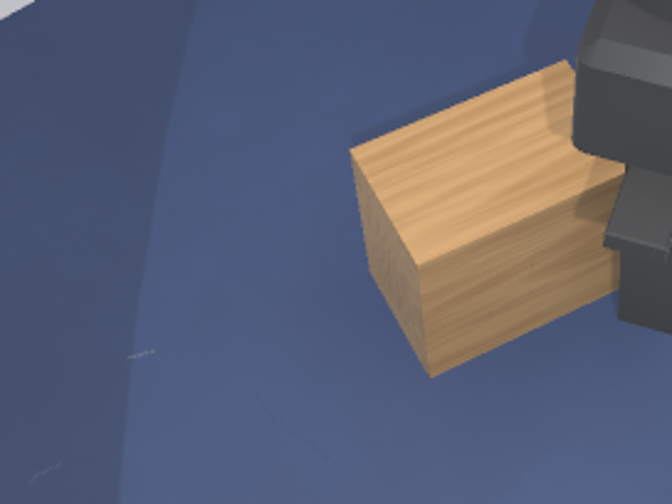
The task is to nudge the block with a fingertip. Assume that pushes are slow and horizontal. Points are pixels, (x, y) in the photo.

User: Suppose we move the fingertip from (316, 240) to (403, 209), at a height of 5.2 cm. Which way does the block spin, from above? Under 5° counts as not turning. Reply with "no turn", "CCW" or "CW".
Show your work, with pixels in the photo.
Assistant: In the photo, it goes mostly right.
The center of mass is at (496, 222). Projected to the push's height, it's at (495, 177).
The push's line passes through the center of mass.
Pushing right, through the center of mass, slides it with almost no turn.
Answer: no turn
